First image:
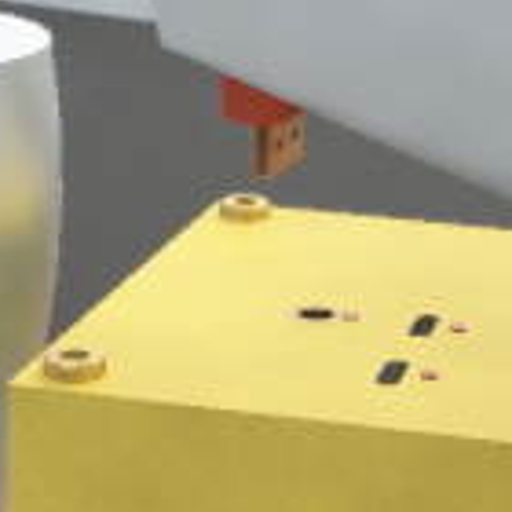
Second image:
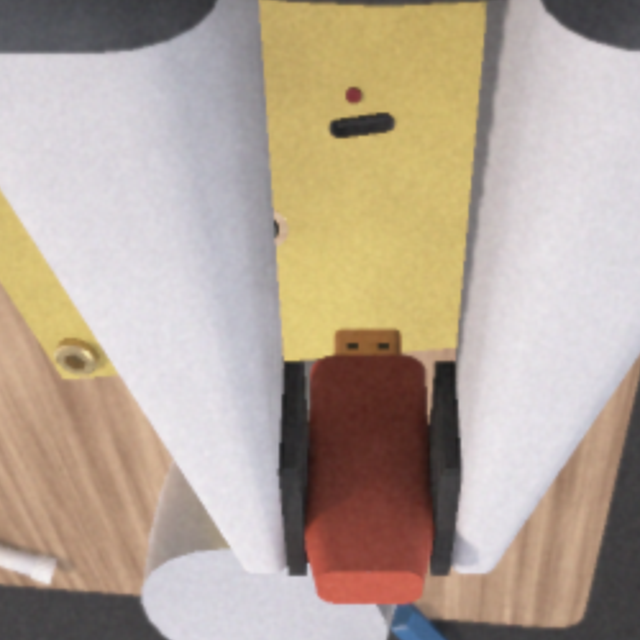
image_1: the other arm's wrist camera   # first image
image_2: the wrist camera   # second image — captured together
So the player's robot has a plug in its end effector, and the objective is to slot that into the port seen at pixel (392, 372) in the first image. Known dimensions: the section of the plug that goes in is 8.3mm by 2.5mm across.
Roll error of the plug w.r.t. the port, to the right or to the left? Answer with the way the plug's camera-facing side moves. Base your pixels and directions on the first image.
left
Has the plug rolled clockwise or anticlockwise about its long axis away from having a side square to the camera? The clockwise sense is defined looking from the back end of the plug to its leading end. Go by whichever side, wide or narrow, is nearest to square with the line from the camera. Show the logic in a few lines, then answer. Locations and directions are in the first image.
Across its leading end, its midline runs from [267, 164] to [287, 168]
Square to the camera, that would run from [265, 166] to [288, 166]
So it's rolled about 29° clockwise
=> clockwise
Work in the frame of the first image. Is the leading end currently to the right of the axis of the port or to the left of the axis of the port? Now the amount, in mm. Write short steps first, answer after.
Leading end at [277, 166], port at [392, 372]
Gap along the axis ≈ 22.2 mm
Pushed straight in, it lands at [272, 360]
Its miss has a component of 120.2 px to the left
Scale that way ≈ 9.06 px/mm
Offset = 120.2 / 9.06 = 13.3 mm
=> 13.3 mm left
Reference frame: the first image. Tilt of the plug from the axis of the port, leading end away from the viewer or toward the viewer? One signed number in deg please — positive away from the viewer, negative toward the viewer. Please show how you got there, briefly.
If it were straight, the plug would be seen about 76° from end-on
It's seen about 69° from end-on
Its back end leans 76 - 69 = 7° toward the viewer, so its leading end points away from the viewer
=> 7
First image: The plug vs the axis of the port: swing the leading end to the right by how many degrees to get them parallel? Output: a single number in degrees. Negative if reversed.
-2
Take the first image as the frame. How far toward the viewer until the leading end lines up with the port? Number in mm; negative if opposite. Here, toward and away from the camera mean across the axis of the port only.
2.7
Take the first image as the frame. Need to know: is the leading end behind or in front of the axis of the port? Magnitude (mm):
2.7 mm behind
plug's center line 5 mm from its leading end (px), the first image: [276, 123]
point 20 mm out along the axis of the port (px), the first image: [399, 197]
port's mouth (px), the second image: [361, 125]
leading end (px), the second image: [367, 334]
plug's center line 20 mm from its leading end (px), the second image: [368, 459]
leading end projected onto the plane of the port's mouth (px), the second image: [388, 216]
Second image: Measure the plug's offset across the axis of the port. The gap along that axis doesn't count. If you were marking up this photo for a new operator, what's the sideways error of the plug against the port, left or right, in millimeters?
Right, 5.5 mm
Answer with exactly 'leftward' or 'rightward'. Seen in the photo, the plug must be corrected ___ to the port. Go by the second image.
leftward
